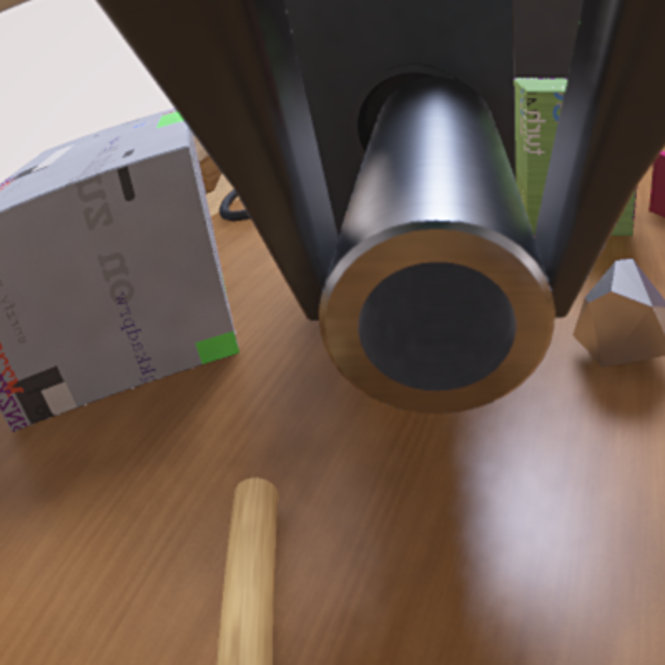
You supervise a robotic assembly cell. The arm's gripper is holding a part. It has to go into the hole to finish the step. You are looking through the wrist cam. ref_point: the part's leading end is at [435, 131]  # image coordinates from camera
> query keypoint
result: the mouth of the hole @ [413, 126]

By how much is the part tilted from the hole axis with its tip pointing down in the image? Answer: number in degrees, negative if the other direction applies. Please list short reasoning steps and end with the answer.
Tip at [435, 131]
50 mm back along its center line: [435, 188]
If it were straight, that would be at [412, 170]
The difference has a component of 18.6 px down in the image
At about 4.24 px/mm, that's 18.6 / 4.24 = 4.4 mm
Its rear end leans asin(4.4 / 50) = 5° that way, so its tip points up in the image
=> -5
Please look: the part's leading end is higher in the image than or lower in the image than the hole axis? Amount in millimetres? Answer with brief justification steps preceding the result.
Tip at [435, 131], hole at [413, 126]
Gap along the axis ≈ 6.1 mm
Pushed straight in, it lands at [437, 127]
Its miss has a component of 1.1 px down in the image
Scale that way ≈ 3.09 px/mm
Offset = 1.1 / 3.09 = 0.4 mm
=> Lower, 0.4 mm
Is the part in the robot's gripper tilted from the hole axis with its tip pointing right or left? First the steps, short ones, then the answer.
Tip at [435, 131]
50 mm back along its center line: [435, 188]
If it were straight, that would be at [412, 170]
The difference has a component of 22.4 px right
At about 4.55 px/mm, that's 22.4 / 4.55 = 4.9 mm
Its rear end leans asin(4.9 / 50) = 6° that way, so its tip points left
=> Left
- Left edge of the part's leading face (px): [376, 133]
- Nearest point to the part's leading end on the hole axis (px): [411, 129]
